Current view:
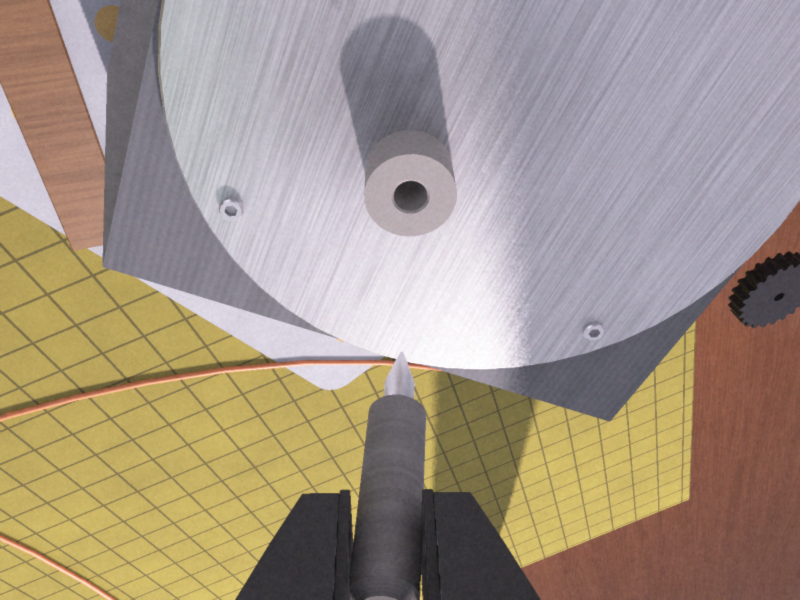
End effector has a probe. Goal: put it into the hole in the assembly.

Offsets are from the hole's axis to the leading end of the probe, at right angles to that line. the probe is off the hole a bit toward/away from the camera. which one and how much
away, 26 mm
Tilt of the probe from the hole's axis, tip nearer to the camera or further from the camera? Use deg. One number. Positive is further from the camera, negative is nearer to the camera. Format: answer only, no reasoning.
-2
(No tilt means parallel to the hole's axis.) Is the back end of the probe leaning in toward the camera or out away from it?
away
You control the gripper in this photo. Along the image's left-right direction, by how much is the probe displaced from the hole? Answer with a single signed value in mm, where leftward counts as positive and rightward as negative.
+3 mm
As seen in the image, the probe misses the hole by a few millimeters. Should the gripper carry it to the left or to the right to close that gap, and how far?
To the right, 3 mm
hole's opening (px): [410, 196]
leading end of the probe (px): [401, 353]
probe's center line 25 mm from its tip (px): [394, 448]
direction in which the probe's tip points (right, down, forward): [0.07, -0.62, 0.78]
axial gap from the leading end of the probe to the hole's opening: 19 mm
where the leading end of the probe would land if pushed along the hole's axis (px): [400, 299]
